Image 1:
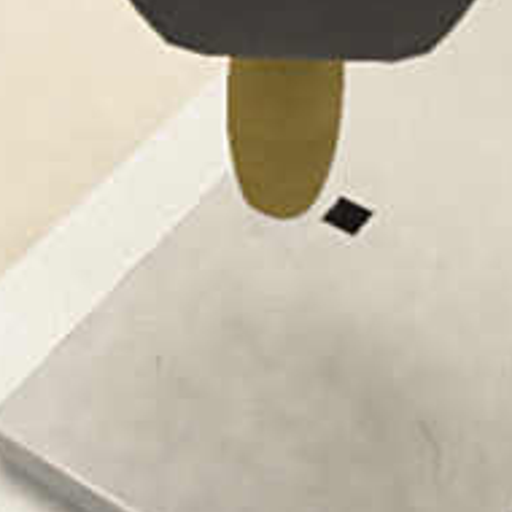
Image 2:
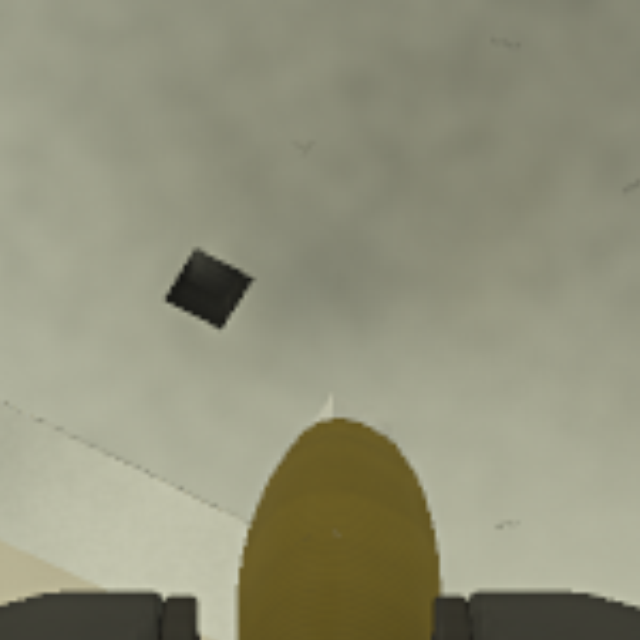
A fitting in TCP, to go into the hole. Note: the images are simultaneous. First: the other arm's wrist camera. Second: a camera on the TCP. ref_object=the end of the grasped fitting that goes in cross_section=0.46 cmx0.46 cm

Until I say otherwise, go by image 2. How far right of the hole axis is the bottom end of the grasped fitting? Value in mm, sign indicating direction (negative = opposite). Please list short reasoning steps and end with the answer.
Tip at (344, 430), hole at (208, 289)
Gap along the axis ≈ 7.5 mm
Pushed straight in, it lands at (343, 382)
Its miss has a component of 139.1 px right
Scale that way ≈ 13.61 px/mm
Offset = 139.1 / 13.61 = 10.2 mm
=> +10.2

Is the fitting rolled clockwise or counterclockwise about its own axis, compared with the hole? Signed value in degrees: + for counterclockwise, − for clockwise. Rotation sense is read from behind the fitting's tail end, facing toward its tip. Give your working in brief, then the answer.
Across its tip, its midline runs from (316, 416) to (372, 445)
Matched to the hole, that would run from (317, 415) to (372, 446)
So it's rolled about 1° counterclockwise
=> +1

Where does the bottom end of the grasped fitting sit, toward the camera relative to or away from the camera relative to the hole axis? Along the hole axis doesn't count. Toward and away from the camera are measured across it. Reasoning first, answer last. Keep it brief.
Image 2: tip at (344, 430), hole at (208, 289)
Image 1: tip at (279, 231), hole at (347, 216)
Let g be the gap along the axis, d the offset away from image 2's camera, and s the offset to the right in image 2
s ≈ 10.2 mm
In image 2 it looks 8.6 mm out along the axis: 0.41 g + 0.91 d - 0.1 s = 8.6
In image 1 it looks -2.1 mm out along the axis: 0.68 g + 0.02 d - 0.73 s = -2.1
Solving: g = 7.7 mm, d = 7.1 mm
=> Away

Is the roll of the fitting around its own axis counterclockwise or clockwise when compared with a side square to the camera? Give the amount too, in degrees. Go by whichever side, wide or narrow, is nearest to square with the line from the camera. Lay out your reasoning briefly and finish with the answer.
Across its tip, its midline runs from (316, 416) to (372, 445)
Square to the camera, that would run from (312, 429) to (377, 432)
So it's rolled about 29° clockwise
=> Clockwise, 29°

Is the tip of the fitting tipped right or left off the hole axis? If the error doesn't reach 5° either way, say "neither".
neither

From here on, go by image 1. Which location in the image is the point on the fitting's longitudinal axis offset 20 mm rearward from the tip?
(285, 96)

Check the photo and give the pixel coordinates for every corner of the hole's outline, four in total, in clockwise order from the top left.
(341, 195), (375, 212), (354, 237), (319, 220)

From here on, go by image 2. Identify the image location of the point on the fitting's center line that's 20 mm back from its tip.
(338, 587)

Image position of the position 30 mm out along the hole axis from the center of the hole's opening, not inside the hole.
(178, 505)

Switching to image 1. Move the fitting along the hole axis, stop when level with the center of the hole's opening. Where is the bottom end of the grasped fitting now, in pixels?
(279, 275)

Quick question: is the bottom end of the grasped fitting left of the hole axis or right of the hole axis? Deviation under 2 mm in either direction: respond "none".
Left

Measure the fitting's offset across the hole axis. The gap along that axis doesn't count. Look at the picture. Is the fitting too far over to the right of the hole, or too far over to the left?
left
